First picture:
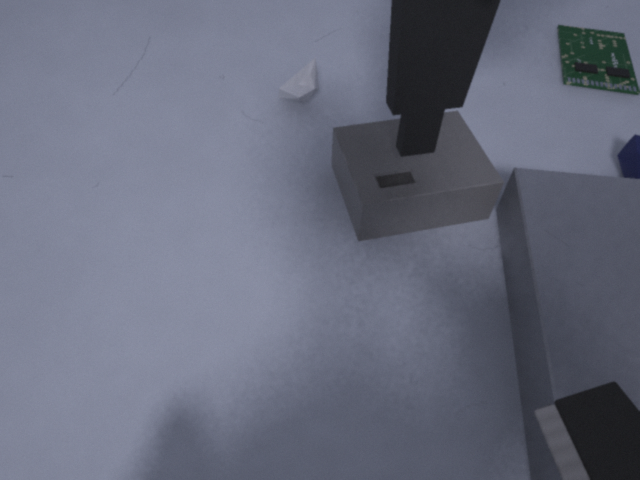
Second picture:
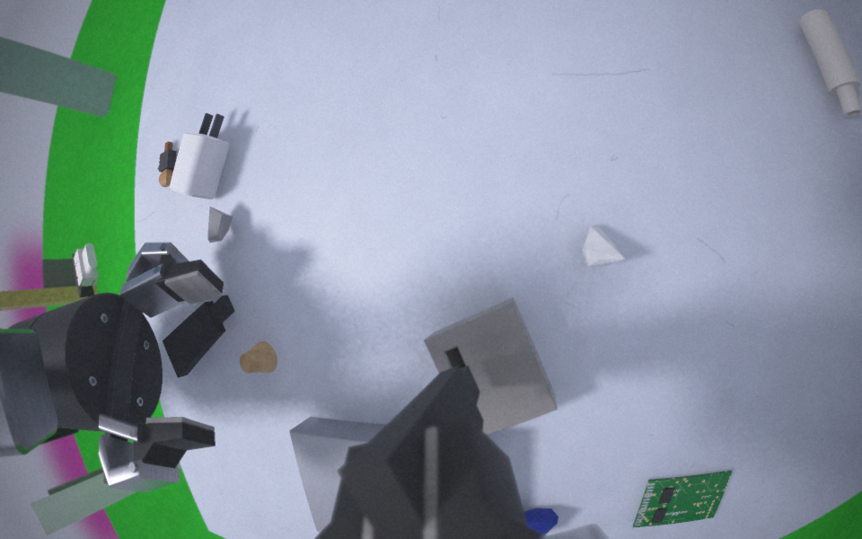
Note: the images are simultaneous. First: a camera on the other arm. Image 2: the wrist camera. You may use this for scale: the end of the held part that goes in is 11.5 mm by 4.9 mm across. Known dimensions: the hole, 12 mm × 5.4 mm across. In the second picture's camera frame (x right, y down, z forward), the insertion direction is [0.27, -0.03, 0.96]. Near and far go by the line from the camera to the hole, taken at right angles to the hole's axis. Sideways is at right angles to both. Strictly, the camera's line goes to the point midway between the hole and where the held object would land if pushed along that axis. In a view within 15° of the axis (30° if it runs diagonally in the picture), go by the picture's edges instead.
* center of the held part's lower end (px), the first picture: (414, 150)
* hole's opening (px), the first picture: (395, 178)
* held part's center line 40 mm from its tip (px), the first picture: (439, 27)
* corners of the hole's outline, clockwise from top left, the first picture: (375, 175), (410, 169), (416, 181), (380, 186)
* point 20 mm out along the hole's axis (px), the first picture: (404, 129)
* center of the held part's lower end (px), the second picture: (468, 380)
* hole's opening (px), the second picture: (456, 363)
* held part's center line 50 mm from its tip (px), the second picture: (442, 444)
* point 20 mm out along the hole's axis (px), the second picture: (445, 379)
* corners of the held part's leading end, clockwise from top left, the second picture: (457, 370), (468, 365), (479, 390), (468, 394)
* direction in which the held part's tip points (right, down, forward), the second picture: [0.22, -0.02, 0.97]
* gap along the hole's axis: 8 mm
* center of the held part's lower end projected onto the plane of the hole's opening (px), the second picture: (471, 374)
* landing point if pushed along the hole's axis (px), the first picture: (411, 167)
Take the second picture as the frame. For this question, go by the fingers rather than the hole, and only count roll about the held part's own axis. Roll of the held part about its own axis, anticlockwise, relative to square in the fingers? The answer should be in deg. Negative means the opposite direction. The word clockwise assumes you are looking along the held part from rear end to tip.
0.0
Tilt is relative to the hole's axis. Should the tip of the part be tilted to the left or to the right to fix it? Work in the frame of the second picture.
The tip should be tilted to the right.
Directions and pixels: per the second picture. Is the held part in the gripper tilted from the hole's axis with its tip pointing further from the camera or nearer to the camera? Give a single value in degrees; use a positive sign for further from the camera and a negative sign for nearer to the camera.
1.4
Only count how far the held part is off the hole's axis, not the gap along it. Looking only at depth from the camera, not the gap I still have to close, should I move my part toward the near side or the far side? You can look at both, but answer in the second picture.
Toward the near side.
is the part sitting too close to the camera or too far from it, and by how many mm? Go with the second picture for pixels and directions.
too far from the camera, 1 mm
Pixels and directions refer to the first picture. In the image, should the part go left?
Yes
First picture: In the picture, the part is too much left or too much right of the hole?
Too much right
